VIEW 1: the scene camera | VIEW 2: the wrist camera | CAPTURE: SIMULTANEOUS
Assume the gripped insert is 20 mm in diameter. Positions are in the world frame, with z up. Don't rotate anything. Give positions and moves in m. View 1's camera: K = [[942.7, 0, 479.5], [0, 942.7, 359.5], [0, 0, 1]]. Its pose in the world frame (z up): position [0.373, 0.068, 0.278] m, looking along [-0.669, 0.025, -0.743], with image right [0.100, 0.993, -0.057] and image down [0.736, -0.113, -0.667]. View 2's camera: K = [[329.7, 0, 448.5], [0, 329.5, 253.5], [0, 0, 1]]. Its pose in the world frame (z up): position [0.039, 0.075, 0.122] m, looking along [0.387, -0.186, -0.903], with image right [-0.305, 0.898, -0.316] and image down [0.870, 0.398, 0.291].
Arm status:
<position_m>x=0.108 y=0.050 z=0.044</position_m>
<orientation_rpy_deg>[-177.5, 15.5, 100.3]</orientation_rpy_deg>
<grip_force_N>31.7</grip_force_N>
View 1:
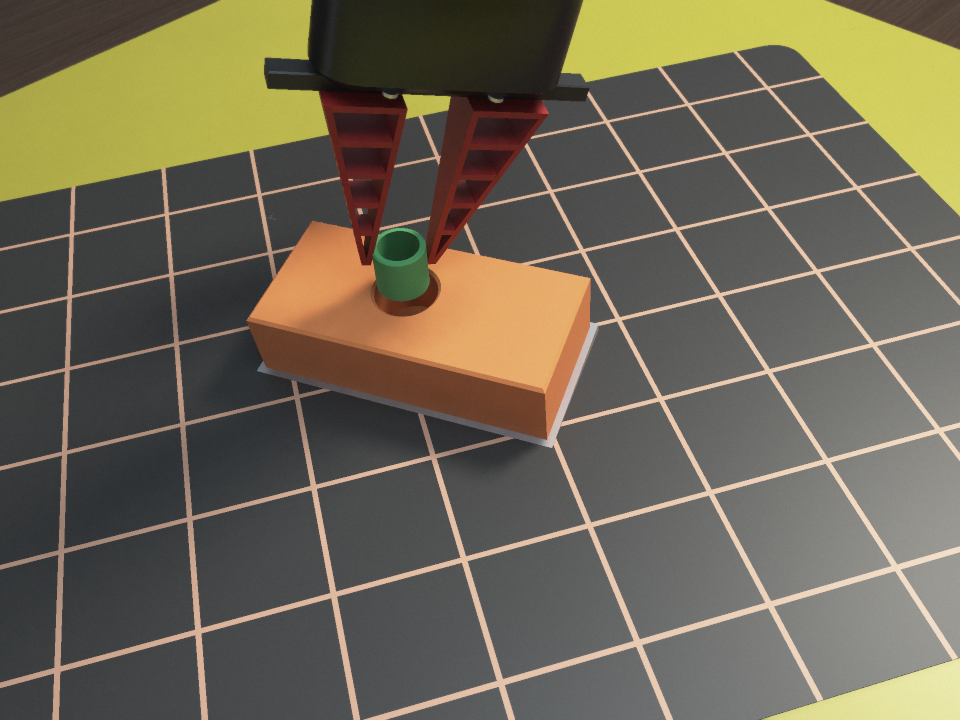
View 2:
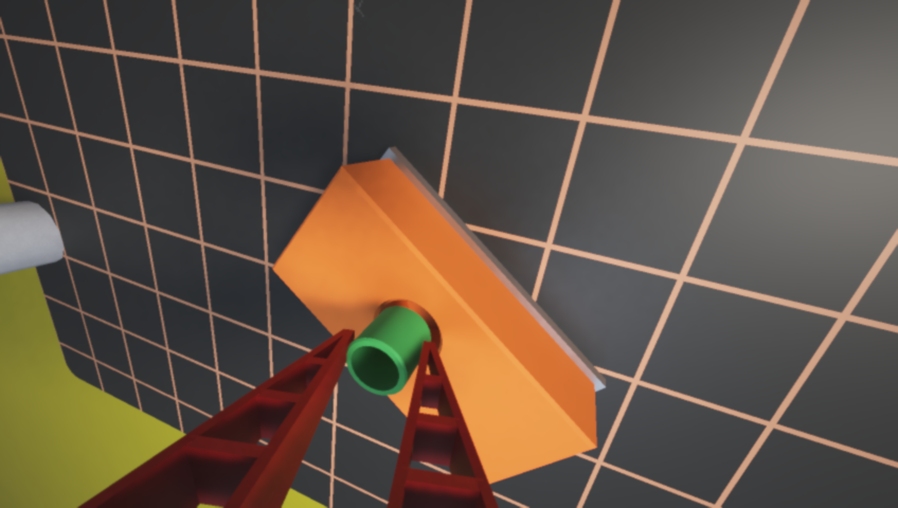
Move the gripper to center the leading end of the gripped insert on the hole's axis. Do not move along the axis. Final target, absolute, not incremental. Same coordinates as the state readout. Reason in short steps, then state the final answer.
Now at x=0.108 y=0.050 z=0.044
Move by x=0.002 y=0.001 z=0.000
x: 0.108 + 0.002 = 0.110
y: 0.050 + 0.001 = 0.051
z: 0.044 + 0.000 = 0.044
=> x=0.110 y=0.051 z=0.044
